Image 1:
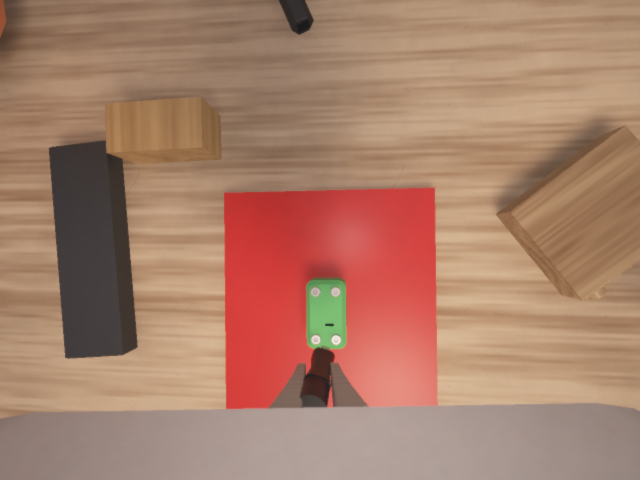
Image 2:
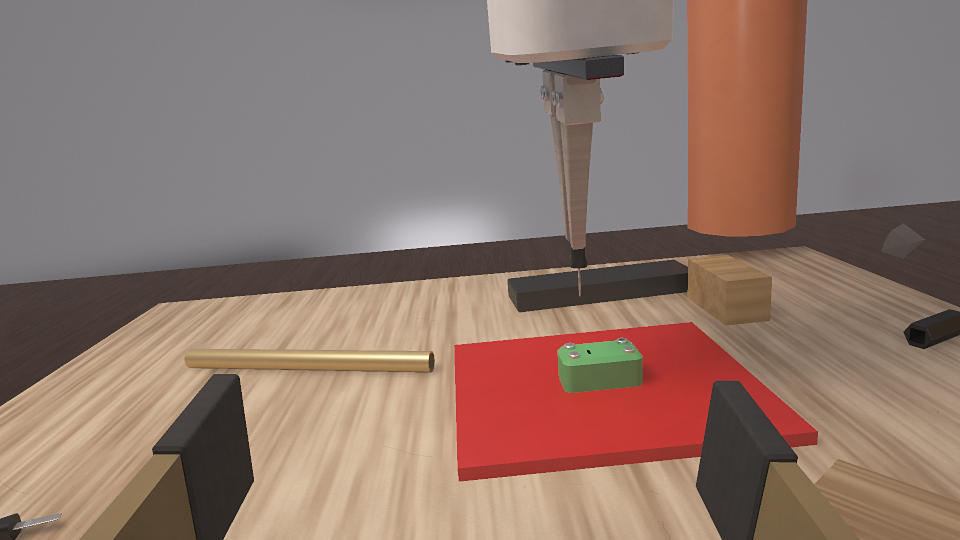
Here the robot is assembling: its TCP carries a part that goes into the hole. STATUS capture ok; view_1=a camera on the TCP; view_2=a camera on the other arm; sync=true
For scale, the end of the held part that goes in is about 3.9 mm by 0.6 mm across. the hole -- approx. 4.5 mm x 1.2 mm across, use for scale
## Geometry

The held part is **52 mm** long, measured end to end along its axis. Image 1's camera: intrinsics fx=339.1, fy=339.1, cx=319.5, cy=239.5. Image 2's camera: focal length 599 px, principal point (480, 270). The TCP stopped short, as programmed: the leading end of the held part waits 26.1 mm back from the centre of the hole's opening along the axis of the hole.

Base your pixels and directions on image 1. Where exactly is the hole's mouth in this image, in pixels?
(329, 324)

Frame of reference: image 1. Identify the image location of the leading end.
(325, 346)

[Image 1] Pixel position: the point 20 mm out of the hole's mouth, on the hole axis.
(326, 336)

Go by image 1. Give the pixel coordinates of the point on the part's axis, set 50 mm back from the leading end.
(312, 402)

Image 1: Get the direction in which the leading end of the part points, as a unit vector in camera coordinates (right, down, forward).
[0.09, 0.00, 1.00]

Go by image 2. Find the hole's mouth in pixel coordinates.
(588, 352)

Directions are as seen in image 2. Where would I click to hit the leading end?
(580, 295)

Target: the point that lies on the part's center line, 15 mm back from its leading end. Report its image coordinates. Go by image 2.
(578, 262)

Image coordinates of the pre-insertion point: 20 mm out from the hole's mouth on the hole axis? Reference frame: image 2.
(587, 308)

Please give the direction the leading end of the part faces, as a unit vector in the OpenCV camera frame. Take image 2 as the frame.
[0.08, 0.96, 0.26]

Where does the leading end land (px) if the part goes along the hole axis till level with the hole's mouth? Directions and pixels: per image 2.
(582, 352)

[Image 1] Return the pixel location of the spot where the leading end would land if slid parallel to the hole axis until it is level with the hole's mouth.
(329, 330)

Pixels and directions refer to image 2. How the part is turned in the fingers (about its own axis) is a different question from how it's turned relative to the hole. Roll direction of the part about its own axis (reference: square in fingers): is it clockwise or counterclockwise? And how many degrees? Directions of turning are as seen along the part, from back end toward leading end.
Can't tell exactly from this view: somewhere between 34.0° clockwise and 4.0° clockwise. I'd look again from closer, or from another side.

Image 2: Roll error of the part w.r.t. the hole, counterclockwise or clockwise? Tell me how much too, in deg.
Hard to tell from this view: probably between 29.0° clockwise and 1.0° counterclockwise. I'd look again from closer, or from another side.

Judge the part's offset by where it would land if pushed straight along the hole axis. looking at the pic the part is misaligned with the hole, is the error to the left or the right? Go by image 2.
to the left

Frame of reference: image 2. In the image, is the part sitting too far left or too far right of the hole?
Left
